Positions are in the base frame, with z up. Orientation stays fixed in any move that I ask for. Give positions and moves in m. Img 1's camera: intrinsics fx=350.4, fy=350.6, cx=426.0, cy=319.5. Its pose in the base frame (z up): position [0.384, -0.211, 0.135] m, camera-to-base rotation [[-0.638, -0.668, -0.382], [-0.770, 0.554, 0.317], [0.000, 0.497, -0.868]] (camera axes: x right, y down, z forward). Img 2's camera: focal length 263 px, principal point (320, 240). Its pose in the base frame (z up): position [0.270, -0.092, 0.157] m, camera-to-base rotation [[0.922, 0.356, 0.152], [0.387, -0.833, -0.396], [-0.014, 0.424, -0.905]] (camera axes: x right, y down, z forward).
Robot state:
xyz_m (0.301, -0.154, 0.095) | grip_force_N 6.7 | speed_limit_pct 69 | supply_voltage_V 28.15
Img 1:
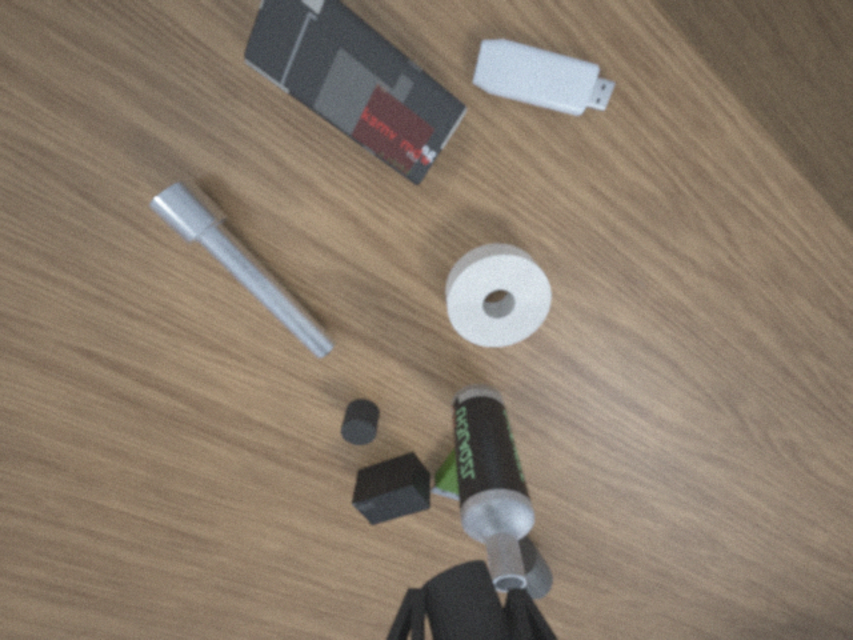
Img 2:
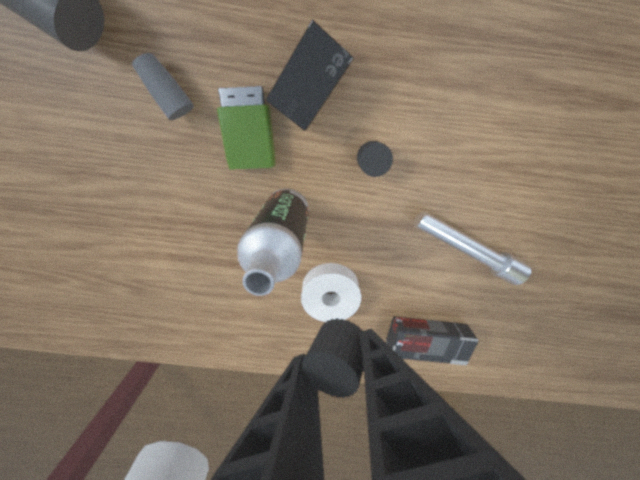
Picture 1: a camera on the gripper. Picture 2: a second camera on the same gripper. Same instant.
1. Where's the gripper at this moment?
(0.301, -0.154, 0.095)
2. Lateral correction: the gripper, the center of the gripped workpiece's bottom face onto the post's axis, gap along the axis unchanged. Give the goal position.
(0.268, -0.151, 0.095)
